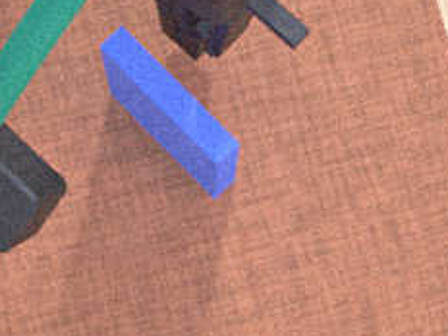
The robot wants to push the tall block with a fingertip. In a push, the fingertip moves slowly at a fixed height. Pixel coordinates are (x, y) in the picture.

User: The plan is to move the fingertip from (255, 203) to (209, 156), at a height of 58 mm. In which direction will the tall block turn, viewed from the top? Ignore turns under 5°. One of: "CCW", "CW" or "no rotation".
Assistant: no rotation
